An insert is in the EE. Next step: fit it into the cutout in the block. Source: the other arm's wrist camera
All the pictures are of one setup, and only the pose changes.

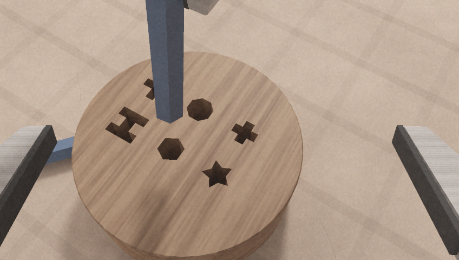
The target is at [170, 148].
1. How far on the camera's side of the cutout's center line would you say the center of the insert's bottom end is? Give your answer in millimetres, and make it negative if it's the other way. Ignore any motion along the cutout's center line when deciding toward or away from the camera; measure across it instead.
-2.5
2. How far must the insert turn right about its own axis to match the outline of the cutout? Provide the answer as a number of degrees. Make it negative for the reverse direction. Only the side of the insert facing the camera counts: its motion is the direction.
21.9
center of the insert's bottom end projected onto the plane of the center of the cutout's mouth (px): [175, 142]
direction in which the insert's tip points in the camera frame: [-0.10, 0.50, 0.86]
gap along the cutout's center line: 24.3 mm

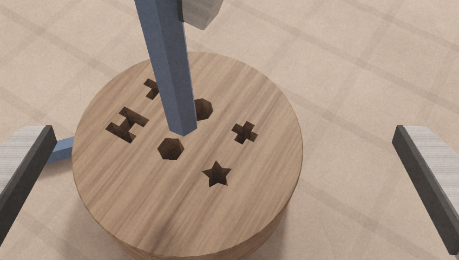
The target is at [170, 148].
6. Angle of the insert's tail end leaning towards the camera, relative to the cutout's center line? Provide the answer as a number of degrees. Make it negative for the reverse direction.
0.8
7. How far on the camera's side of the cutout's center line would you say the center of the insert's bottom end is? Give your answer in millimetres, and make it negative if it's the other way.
6.2
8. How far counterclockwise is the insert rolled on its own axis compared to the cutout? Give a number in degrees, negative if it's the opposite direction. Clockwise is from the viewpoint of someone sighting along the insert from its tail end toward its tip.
-23.8
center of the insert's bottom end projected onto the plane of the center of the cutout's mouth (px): [188, 159]
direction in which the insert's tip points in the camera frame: [0.00, 0.47, 0.88]
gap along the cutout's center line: 29.1 mm

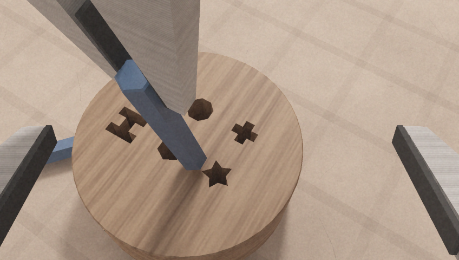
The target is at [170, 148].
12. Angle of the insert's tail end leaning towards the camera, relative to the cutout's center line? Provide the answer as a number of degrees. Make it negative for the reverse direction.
4.4
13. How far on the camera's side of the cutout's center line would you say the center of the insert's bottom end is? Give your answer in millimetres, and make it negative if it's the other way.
8.5
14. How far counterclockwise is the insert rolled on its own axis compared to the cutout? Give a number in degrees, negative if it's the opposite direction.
0.0
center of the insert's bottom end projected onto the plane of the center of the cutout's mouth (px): [194, 163]
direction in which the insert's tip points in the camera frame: [0.14, 0.38, 0.91]
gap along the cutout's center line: 3.9 mm

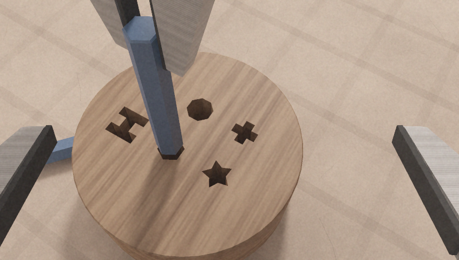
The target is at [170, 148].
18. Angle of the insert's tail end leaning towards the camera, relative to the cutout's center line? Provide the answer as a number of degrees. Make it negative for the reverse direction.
0.0
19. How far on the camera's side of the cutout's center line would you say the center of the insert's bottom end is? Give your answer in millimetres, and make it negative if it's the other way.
0.0
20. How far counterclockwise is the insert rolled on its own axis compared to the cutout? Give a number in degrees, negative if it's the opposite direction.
0.0
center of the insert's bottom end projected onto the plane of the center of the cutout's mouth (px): [170, 148]
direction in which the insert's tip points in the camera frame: [-0.02, 0.49, 0.87]
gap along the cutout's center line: 3.8 mm

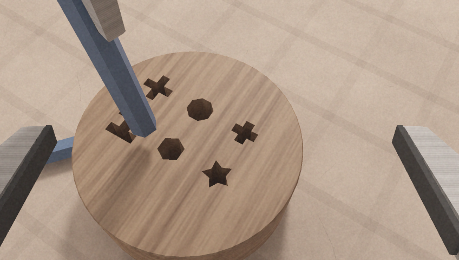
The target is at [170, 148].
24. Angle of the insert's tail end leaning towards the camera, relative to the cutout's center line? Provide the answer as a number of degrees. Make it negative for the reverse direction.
-7.7
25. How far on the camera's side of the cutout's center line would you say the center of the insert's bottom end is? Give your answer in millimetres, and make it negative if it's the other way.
-7.9
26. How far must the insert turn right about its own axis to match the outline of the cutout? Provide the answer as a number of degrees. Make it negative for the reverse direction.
20.2
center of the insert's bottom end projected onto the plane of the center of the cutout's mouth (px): [148, 137]
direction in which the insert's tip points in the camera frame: [0.12, 0.56, 0.82]
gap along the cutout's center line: 8.9 mm
